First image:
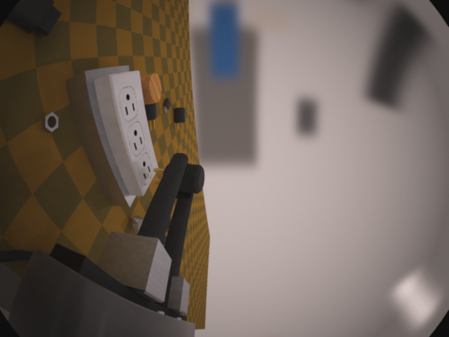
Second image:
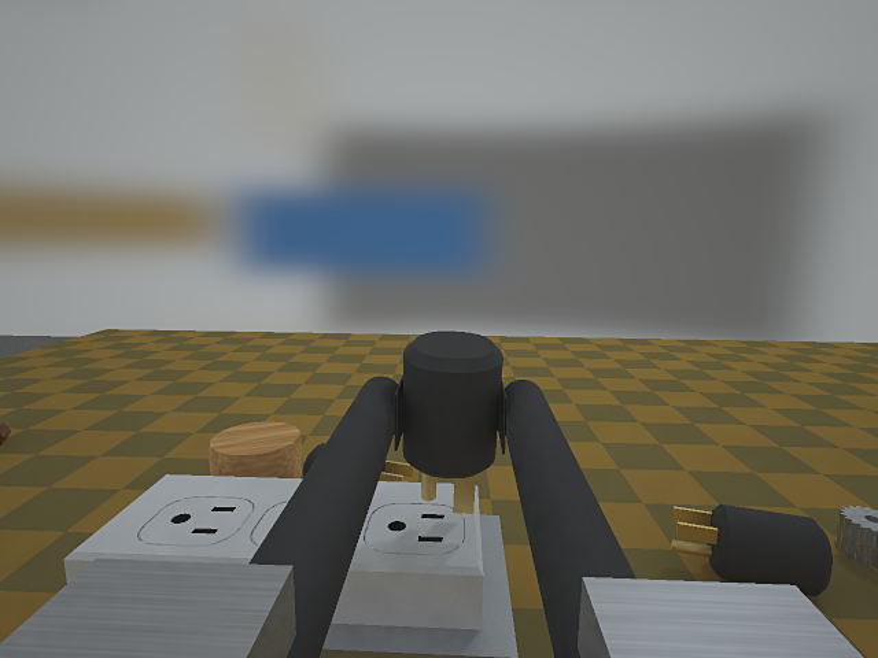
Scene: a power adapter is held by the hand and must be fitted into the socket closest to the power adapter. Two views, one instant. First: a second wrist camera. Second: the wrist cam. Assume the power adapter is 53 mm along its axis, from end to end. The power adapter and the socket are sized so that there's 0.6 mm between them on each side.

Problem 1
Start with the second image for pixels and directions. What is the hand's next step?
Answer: Tilt the power adapter's back end 9° to the far side, pivoting on its tip. Shift the power adapter 9.9 mm left and 2.8 mm to the near side. Then slide it straight in.

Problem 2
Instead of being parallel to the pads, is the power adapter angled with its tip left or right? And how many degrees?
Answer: Left, 2°

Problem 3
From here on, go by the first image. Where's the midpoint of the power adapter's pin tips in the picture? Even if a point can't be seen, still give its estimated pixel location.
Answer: [155, 174]

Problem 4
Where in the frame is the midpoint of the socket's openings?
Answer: [145, 168]

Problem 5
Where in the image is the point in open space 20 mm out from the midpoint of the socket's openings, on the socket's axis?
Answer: [162, 168]

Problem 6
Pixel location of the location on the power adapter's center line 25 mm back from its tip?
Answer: [176, 176]

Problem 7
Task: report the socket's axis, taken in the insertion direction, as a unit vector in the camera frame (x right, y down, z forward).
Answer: [-1.00, 0.01, 0.01]

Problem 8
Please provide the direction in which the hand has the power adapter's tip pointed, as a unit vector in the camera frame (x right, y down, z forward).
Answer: [-0.99, -0.09, 0.12]

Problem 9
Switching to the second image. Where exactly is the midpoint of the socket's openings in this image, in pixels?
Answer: [415, 526]

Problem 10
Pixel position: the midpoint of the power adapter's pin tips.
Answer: [447, 498]

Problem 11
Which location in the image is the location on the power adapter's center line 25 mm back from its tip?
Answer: [450, 429]

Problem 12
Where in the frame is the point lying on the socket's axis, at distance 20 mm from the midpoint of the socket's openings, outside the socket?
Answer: [415, 467]

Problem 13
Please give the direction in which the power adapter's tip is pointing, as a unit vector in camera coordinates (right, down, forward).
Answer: [-0.03, 0.94, 0.33]

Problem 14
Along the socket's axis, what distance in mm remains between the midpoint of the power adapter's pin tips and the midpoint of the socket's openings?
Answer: 8.2 mm

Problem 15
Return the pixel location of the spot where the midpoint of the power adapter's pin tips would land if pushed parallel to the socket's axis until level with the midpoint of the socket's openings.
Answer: [446, 522]

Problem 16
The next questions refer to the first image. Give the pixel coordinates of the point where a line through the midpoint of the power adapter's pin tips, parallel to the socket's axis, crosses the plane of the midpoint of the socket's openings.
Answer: [149, 174]

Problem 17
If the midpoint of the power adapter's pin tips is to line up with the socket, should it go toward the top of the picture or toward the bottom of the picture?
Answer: Up

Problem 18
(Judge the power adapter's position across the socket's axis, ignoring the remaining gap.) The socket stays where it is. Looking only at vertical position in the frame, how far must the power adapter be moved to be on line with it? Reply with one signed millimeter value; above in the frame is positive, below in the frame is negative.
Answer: +6.0 mm

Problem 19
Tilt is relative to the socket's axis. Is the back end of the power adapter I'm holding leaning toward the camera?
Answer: Yes.

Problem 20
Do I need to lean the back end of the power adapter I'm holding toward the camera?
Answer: No.
